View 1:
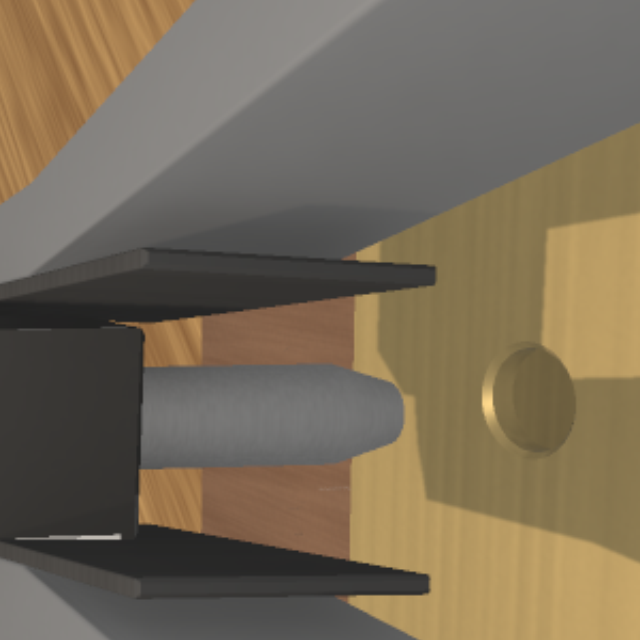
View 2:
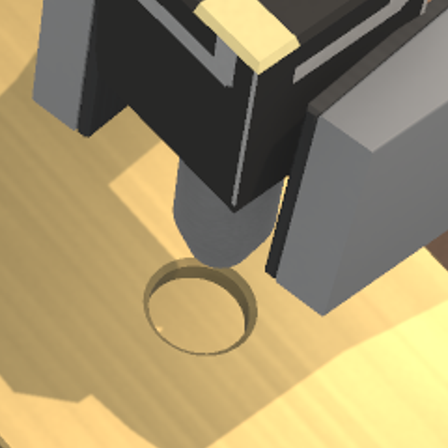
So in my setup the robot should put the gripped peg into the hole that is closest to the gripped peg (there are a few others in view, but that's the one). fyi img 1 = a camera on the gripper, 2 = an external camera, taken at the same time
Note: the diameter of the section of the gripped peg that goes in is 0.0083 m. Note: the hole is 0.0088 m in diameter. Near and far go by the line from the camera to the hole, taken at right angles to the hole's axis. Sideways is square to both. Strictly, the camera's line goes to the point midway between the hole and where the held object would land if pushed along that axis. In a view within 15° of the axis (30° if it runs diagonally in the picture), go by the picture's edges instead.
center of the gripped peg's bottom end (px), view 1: (385, 412)
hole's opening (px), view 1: (526, 400)
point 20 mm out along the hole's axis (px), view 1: (316, 419)
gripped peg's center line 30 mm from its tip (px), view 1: (33, 420)
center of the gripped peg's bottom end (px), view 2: (219, 240)
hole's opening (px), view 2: (200, 306)
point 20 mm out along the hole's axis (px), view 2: (246, 186)
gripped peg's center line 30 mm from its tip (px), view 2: (252, 42)
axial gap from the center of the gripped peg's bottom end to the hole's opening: 12.7 mm
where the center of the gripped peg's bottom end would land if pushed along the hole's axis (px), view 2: (191, 314)
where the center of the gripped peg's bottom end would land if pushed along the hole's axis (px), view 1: (516, 401)

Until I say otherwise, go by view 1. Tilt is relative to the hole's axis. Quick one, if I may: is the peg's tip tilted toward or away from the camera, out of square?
Toward

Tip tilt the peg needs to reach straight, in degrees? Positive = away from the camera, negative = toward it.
+6°

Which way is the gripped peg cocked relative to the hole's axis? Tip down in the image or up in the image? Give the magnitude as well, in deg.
down, 4°

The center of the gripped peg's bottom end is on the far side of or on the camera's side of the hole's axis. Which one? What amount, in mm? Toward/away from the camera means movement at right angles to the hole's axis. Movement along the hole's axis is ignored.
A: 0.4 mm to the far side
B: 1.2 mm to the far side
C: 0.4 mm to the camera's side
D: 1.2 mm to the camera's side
B

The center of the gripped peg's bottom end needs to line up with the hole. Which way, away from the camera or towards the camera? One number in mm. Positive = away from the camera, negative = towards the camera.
-1.2

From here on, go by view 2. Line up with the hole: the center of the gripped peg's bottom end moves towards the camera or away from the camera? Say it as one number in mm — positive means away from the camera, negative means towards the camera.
1.1

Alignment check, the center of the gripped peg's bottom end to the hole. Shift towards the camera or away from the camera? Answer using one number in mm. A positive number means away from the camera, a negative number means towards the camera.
1.1
